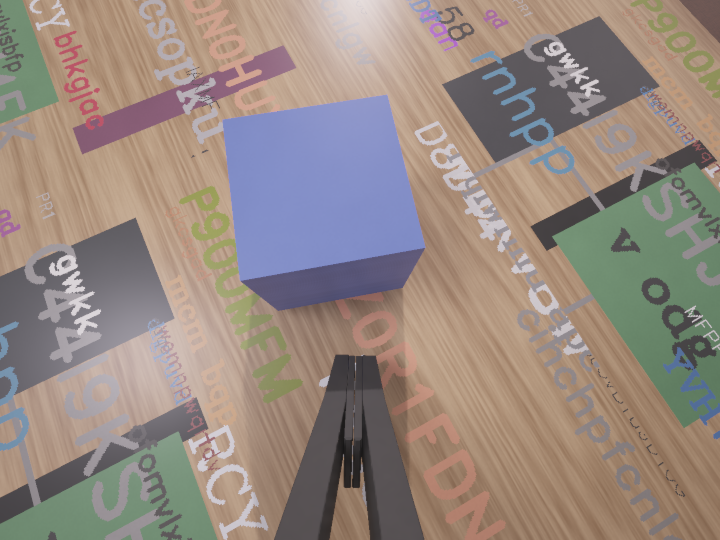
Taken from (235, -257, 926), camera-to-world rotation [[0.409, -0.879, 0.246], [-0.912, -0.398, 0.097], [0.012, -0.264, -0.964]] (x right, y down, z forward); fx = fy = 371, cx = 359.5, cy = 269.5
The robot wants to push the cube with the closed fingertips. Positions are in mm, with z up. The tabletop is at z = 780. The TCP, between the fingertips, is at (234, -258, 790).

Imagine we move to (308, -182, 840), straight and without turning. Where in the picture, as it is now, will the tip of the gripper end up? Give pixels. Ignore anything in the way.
(220, 23)

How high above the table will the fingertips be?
60 mm

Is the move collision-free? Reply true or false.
false
